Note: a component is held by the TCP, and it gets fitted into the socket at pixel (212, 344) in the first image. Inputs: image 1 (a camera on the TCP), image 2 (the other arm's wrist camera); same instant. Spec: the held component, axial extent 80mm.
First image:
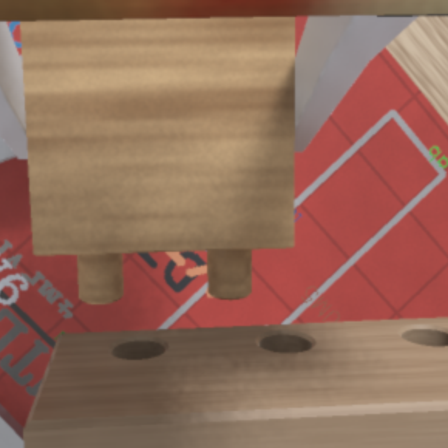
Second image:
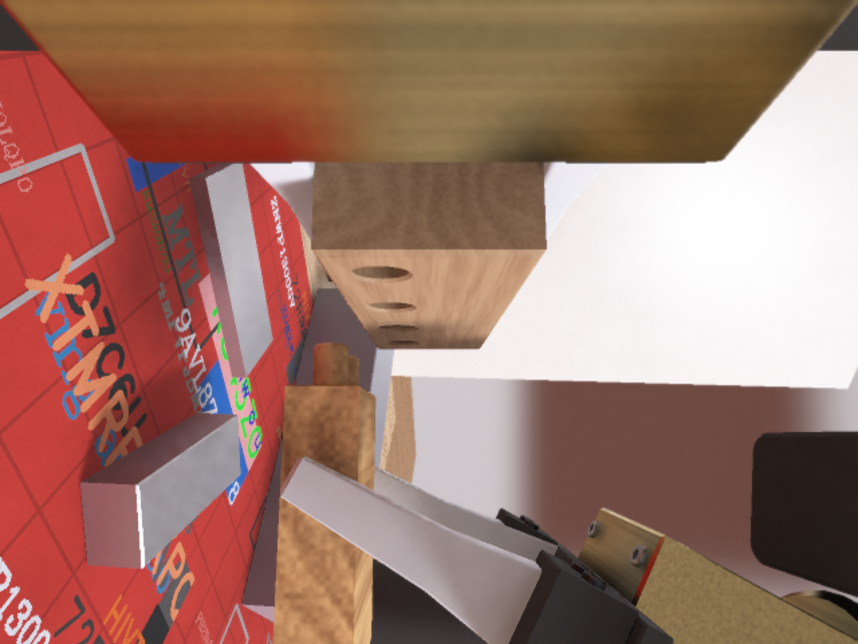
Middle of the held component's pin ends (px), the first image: (165, 296)
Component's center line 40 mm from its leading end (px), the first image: (160, 84)
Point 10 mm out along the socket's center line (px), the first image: (211, 286)
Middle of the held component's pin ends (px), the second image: (338, 351)
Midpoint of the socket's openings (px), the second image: (400, 336)
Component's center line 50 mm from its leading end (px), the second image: (332, 545)
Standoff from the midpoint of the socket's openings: 0.30 cm
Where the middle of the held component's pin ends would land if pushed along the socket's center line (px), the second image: (338, 340)
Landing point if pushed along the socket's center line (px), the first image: (166, 311)

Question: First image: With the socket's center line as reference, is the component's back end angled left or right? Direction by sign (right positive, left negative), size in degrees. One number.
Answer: 0.2

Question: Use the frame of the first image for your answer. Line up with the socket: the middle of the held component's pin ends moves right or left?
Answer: Right

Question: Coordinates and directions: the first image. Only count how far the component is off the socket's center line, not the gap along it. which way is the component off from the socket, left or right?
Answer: left

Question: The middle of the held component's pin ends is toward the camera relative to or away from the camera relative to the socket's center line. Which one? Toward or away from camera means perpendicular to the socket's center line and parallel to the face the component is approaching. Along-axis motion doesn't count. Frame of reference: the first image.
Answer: Away

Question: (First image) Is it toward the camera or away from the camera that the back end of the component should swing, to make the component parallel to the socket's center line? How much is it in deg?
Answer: Toward, 0.1°

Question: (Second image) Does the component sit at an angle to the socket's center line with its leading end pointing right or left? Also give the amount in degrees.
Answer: Right, 0.1°
